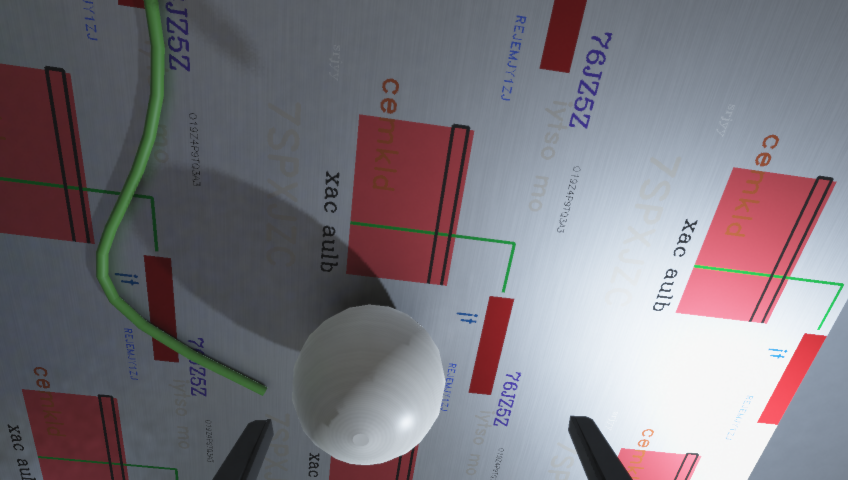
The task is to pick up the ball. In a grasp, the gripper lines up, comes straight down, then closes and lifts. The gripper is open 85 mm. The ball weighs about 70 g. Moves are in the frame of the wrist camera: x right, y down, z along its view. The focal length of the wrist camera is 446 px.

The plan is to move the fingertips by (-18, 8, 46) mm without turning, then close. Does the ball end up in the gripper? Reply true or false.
true
